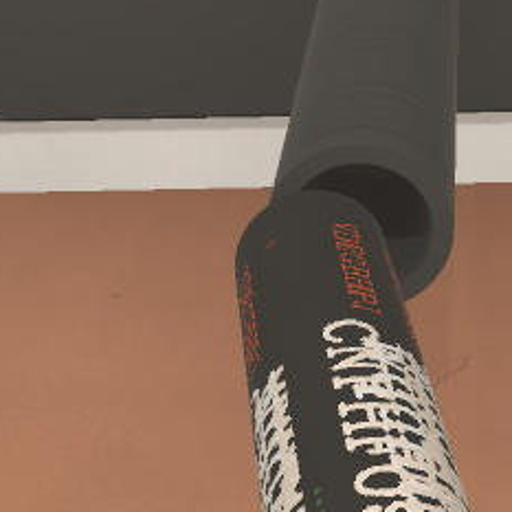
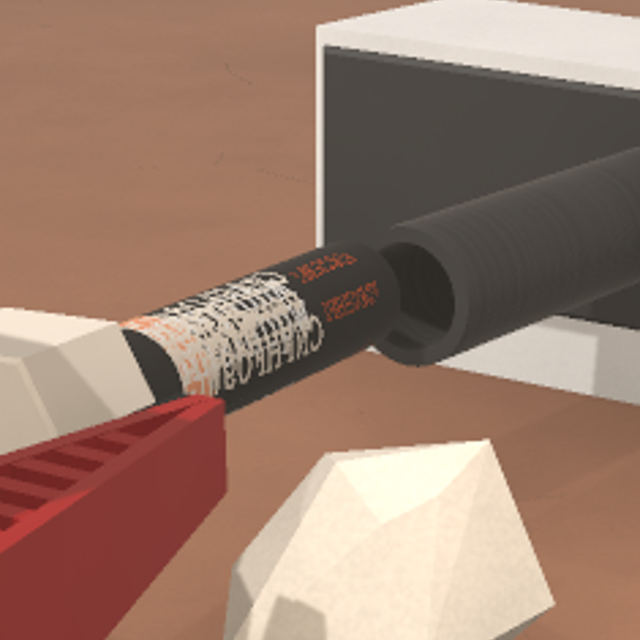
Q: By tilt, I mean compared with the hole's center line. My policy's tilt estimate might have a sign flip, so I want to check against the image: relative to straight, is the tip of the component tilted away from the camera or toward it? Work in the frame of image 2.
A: The tip is tilted away from the camera.
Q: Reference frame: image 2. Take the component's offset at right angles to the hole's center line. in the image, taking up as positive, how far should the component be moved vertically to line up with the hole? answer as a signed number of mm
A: -2.7 mm
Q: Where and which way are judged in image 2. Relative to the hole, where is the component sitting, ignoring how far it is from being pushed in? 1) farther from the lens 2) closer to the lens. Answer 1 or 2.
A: 1
